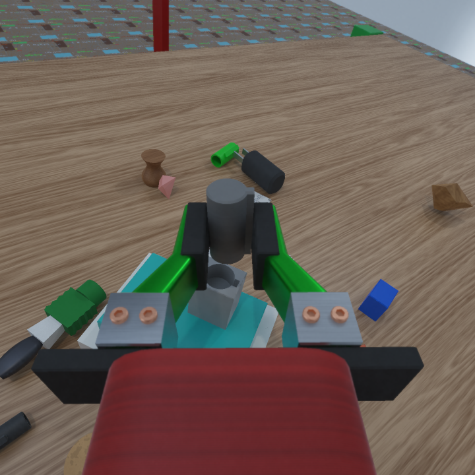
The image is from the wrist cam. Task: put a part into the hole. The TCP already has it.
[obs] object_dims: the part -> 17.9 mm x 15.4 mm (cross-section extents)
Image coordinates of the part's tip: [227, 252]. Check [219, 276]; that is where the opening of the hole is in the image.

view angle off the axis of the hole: 36 degrees
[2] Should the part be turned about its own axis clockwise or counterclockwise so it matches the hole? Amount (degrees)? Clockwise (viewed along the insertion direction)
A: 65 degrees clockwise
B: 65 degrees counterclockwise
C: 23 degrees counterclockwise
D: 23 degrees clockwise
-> D
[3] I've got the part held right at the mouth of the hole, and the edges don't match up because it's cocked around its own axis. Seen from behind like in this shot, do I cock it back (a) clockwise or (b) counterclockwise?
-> a
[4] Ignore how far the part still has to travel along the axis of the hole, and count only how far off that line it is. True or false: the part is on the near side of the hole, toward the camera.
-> True
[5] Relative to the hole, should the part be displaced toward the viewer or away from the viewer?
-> Away from the viewer
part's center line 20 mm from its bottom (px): [227, 217]
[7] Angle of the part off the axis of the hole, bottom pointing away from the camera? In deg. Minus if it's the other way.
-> -2
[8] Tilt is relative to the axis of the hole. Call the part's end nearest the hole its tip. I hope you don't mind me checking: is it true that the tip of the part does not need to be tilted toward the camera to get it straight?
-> Yes
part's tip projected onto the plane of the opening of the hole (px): [219, 288]
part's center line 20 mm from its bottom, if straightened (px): [234, 220]
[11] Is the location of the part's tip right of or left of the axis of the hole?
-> right
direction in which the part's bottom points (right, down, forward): [-0.02, 0.71, 0.70]
